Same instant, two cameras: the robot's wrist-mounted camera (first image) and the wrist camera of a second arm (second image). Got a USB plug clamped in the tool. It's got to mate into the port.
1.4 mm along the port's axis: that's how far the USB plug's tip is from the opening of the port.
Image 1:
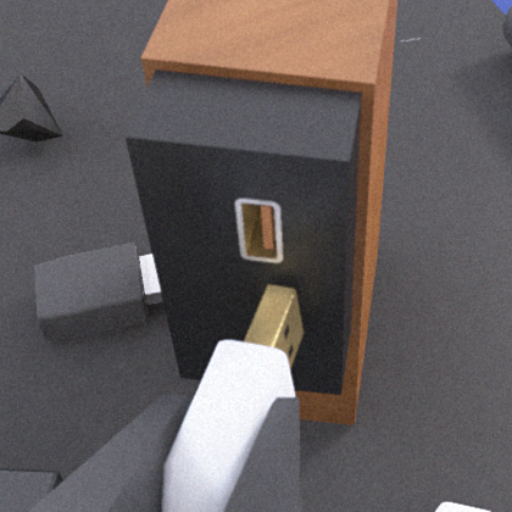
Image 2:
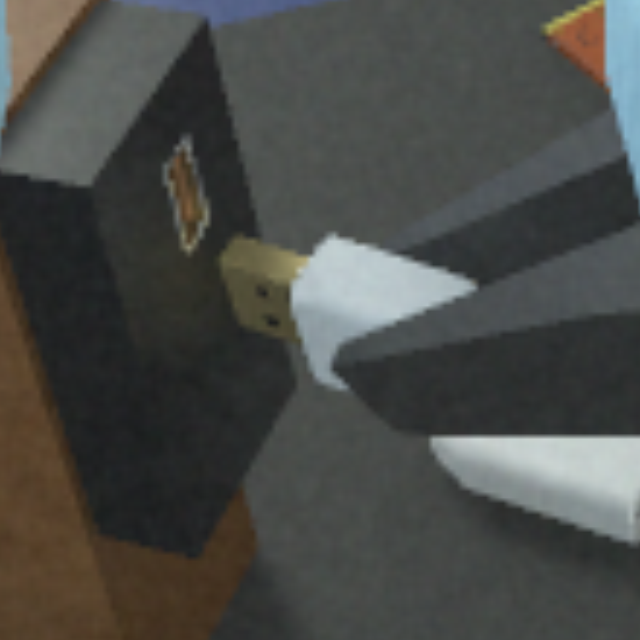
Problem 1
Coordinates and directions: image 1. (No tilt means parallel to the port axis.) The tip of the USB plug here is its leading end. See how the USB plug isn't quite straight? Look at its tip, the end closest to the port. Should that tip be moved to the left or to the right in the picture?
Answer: Left
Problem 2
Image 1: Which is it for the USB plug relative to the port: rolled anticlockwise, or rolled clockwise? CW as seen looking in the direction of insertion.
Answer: Anticlockwise
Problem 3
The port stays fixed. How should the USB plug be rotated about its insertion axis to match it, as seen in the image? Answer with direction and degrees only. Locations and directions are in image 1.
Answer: clockwise 5 degrees
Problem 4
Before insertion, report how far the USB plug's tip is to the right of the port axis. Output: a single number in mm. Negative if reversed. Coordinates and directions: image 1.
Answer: 6.5
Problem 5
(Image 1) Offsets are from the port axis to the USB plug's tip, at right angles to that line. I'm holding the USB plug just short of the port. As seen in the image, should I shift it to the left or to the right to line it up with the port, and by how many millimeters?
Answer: To the left, 6.5 mm
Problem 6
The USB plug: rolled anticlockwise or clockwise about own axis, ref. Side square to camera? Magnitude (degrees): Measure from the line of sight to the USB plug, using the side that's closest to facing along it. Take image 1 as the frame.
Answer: Anticlockwise, 19°
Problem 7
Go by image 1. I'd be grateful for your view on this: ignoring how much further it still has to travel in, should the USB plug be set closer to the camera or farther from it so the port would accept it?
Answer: closer
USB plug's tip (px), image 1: (286, 308)
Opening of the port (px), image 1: (259, 231)
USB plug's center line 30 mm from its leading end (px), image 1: (214, 491)
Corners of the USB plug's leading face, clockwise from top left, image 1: (267, 283), (296, 288), (304, 332), (277, 327)
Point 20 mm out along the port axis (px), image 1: (228, 352)
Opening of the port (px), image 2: (186, 195)
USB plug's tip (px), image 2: (237, 279)
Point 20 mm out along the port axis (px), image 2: (344, 225)
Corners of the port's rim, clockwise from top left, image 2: (185, 142), (205, 220), (187, 247), (167, 169)
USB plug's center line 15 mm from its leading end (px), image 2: (343, 315)
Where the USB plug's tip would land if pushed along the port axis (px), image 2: (227, 277)
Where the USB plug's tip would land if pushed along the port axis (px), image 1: (288, 301)
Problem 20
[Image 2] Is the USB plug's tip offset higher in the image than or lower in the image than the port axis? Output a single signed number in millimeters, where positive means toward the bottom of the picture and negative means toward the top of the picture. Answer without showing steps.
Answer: 8.5
